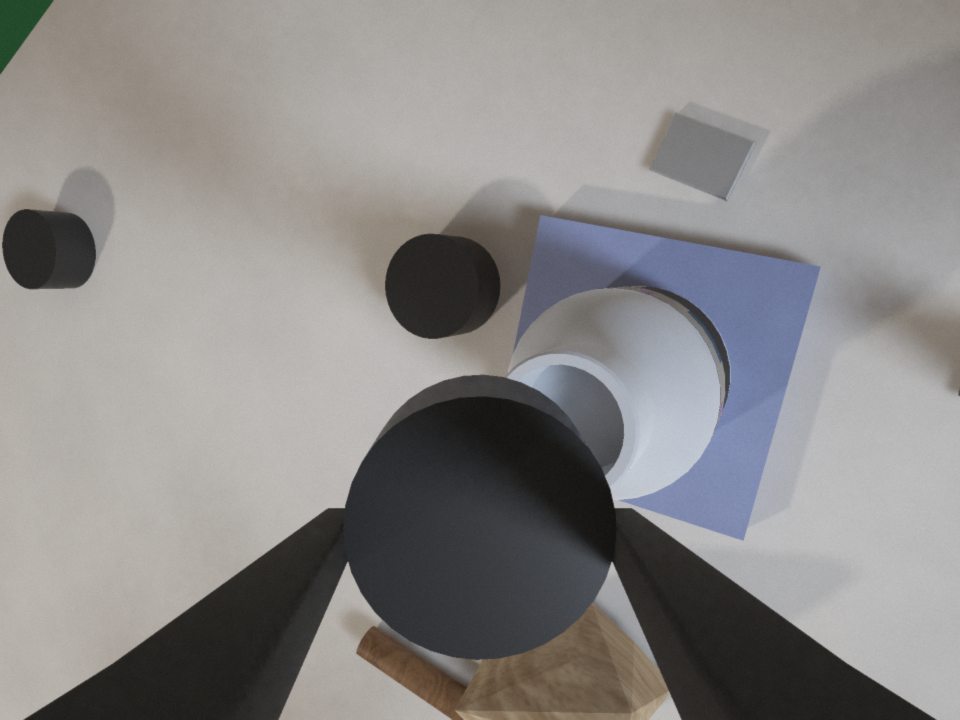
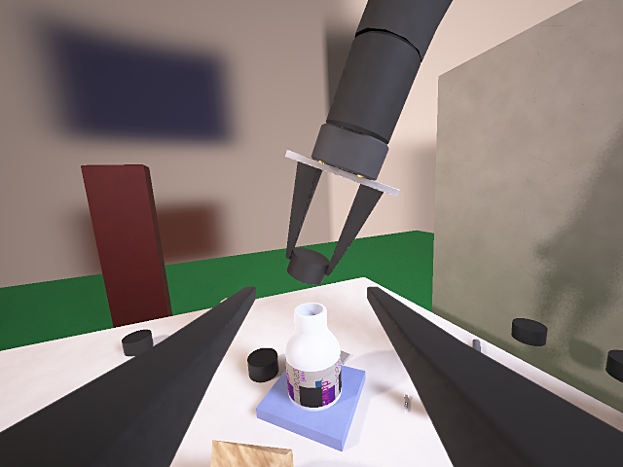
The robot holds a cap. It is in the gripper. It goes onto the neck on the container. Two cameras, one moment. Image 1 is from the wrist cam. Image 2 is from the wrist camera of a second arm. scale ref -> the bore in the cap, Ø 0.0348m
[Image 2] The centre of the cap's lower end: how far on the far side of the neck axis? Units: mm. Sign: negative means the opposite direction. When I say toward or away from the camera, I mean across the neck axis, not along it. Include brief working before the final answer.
Image 2: leading end at x=304, y=274, neck at x=310, y=309
Image 1: leading end at x=479, y=485, neck at x=560, y=427
Let g be the gap along the axis, d the offset away from image 2's camera, and s the offset to the right in image 2
s ≈ -3.3 mm
In image 2 it looks 33.8 mm out along the axis: 0.9 g + 0.44 d = 33.8
In image 1 it looks 0.2 mm across the axis (down is positive): -0.92 d + 0.39 s = 0.2
Solving: g = 38.3 mm, d = -1.6 mm
Answer: -1.6
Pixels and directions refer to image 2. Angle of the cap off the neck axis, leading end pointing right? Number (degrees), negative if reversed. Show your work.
Leading end at x=304, y=274
20 mm back along its center line: x=311, y=257
If it were straight, that would be at x=303, y=255
The difference has a component of 7.6 px right
At about 1.0 px/mm, that's 7.6 / 1.0 = 7.6 mm
Its back end leans asin(7.6 / 20) = 22° that way, so its leading end points left
Answer: -22
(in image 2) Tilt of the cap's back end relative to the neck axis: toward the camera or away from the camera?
toward
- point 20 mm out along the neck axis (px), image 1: x=530, y=448
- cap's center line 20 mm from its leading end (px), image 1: x=479, y=527
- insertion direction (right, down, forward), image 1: [0.39, -0.11, 0.91]
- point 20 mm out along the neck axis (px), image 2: x=309, y=291
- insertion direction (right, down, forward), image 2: [0.06, 0.98, 0.17]
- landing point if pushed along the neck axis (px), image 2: x=306, y=310
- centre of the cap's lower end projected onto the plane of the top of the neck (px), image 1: x=548, y=437
